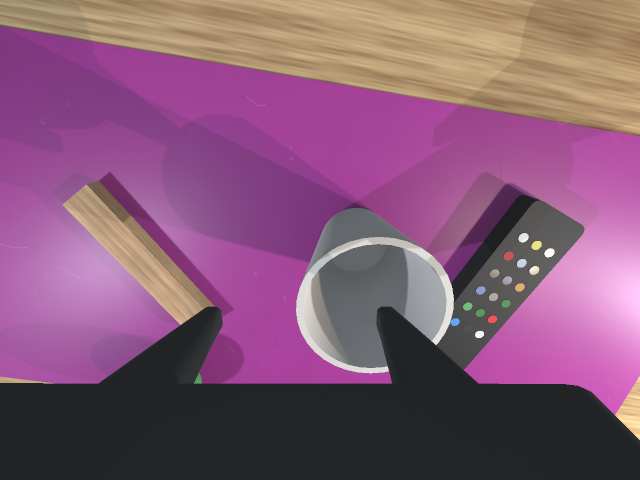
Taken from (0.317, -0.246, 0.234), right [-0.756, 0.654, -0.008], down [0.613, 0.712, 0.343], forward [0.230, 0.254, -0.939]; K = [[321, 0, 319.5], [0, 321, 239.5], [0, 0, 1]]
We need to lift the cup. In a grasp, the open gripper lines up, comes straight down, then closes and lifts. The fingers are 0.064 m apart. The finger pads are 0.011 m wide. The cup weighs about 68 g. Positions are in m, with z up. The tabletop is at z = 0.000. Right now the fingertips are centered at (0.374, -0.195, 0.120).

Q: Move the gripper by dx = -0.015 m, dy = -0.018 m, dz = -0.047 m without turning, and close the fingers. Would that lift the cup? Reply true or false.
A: false

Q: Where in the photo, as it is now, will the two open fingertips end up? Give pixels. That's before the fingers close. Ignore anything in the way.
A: (242, 227) and (364, 227)

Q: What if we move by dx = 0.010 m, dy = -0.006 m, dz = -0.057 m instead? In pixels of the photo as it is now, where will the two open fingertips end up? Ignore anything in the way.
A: (231, 264) and (340, 264)

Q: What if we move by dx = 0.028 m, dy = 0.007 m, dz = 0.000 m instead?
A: (190, 362) and (336, 362)
